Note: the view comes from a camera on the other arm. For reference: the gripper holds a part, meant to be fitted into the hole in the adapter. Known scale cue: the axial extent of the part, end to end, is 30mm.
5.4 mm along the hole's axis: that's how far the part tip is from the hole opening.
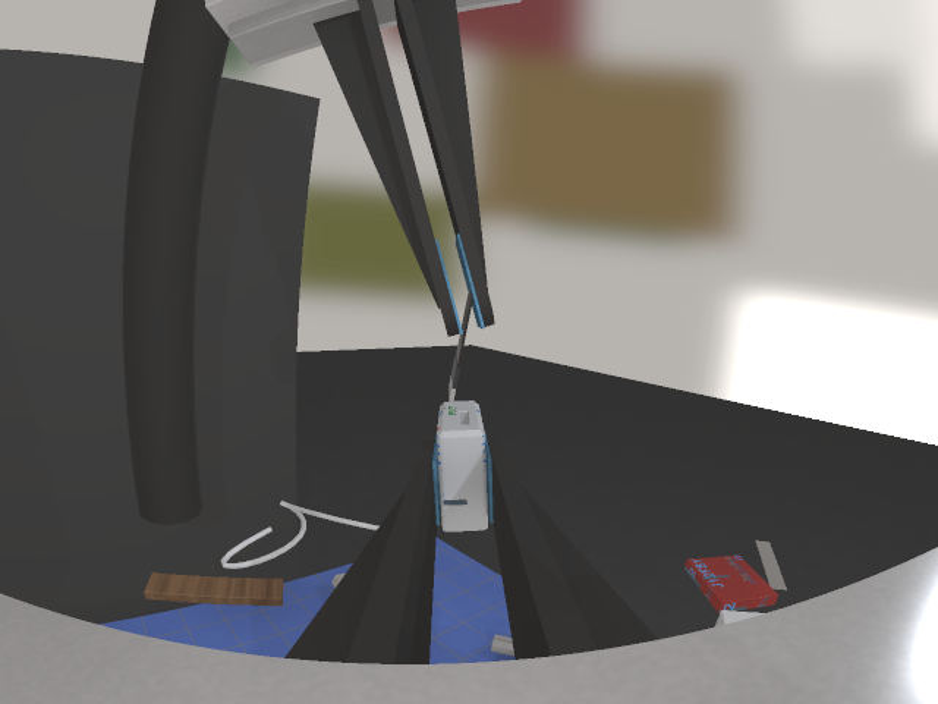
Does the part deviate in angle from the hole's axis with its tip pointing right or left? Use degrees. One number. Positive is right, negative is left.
-13
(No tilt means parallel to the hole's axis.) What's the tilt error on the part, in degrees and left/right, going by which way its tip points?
13° left
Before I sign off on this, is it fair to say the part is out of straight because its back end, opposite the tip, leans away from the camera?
No
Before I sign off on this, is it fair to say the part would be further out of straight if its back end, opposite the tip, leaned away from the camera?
No
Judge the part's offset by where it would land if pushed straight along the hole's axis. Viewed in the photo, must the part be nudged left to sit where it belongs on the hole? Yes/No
No
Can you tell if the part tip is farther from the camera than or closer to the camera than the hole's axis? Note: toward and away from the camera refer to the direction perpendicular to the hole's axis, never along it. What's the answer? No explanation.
farther
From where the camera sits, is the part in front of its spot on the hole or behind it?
behind
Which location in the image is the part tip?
[451, 393]
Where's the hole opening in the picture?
[463, 417]
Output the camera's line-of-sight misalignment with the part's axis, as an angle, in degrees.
68°
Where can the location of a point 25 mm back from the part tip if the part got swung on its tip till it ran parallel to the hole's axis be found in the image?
[447, 305]
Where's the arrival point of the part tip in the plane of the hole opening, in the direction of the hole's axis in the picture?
[452, 411]
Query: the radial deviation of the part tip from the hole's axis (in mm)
8.0 mm
